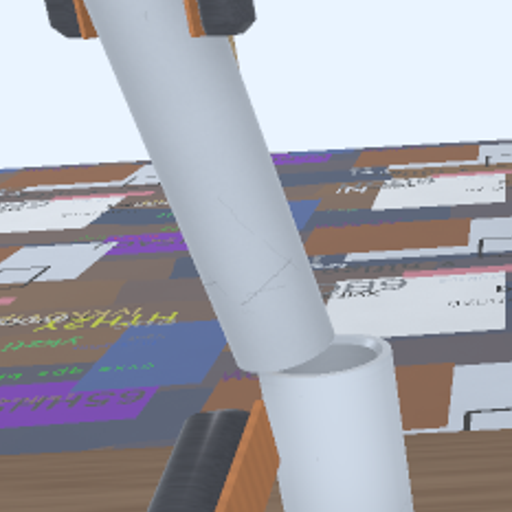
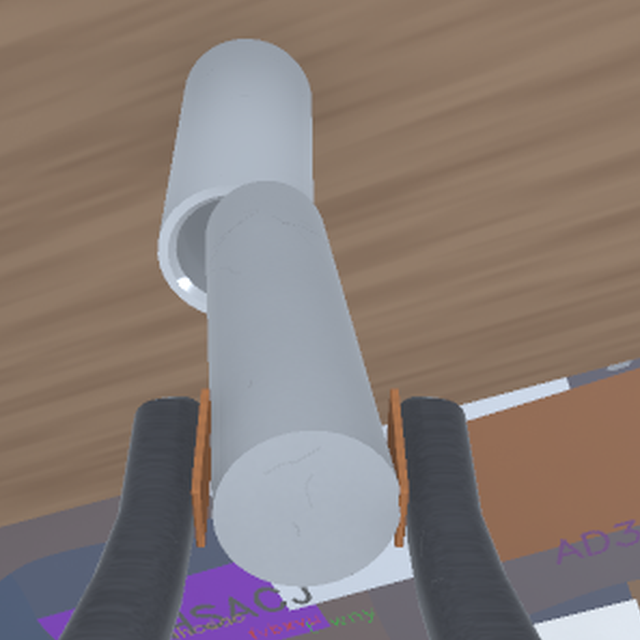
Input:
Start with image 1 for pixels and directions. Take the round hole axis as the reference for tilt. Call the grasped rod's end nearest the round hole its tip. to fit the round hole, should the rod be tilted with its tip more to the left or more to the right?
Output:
left
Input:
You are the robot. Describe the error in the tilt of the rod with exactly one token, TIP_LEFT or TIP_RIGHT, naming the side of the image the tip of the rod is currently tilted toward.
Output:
TIP_RIGHT
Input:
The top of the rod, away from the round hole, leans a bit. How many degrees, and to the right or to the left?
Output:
10° to the left
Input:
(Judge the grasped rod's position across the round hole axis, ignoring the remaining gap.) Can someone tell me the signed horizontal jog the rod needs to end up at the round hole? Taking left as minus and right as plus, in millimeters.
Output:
+7.2 mm
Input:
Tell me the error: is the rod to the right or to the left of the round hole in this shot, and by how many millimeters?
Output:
To the left, 7.2 millimeters
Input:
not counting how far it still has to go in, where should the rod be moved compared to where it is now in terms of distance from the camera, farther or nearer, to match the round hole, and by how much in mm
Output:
farther, 1.2 mm
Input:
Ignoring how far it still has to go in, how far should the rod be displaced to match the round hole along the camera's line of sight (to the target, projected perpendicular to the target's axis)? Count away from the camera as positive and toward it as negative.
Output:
+1.2 mm
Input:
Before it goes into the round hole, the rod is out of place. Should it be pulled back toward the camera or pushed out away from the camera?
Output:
Pushed out
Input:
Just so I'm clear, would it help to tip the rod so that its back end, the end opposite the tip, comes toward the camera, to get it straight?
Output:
No
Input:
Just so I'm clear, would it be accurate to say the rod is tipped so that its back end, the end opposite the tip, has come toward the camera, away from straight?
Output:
Yes
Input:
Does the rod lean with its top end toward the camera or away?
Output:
toward
